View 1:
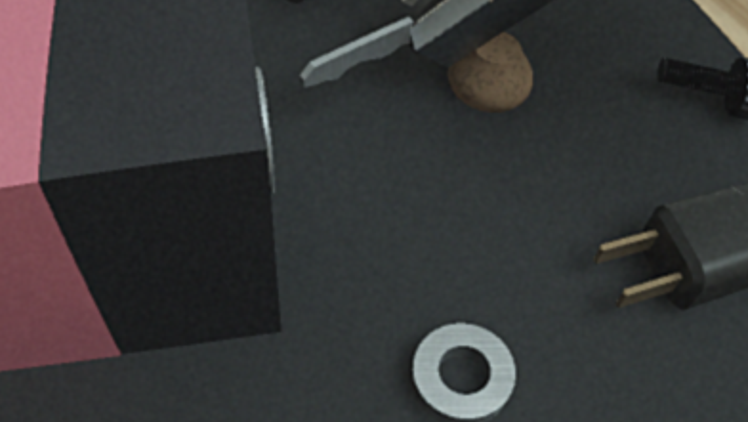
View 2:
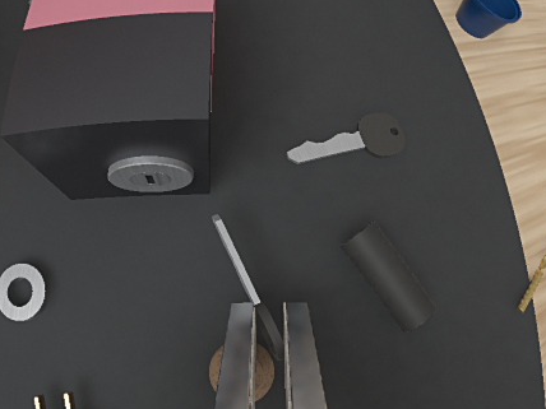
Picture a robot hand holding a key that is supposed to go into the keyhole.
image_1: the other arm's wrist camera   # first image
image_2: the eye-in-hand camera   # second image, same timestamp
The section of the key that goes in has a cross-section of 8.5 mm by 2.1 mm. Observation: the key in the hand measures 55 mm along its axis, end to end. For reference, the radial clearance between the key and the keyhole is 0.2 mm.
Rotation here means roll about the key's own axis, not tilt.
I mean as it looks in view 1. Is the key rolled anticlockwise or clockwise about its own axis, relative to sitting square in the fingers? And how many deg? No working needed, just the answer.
Anticlockwise, 7 degrees

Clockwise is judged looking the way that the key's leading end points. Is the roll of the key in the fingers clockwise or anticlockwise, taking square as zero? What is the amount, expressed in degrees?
Clockwise, 7 degrees
